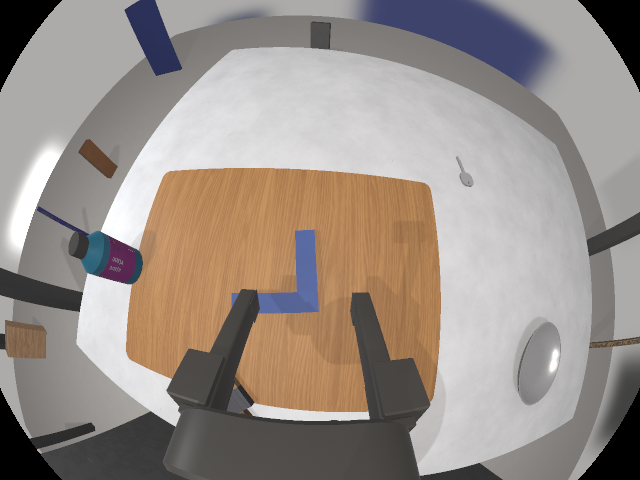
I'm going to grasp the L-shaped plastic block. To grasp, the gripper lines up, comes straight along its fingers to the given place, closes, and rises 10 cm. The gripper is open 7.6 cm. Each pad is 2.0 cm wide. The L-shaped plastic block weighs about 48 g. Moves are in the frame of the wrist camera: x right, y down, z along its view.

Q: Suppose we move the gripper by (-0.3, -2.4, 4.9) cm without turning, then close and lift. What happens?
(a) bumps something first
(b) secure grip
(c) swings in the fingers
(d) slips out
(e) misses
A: b
